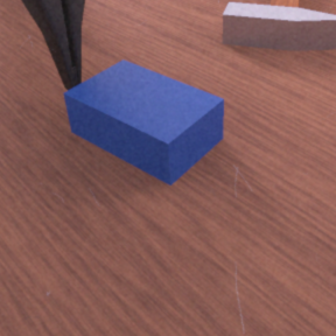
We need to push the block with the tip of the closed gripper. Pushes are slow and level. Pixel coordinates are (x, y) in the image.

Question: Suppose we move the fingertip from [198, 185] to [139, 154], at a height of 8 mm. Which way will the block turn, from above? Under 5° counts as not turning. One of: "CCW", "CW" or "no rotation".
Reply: CW
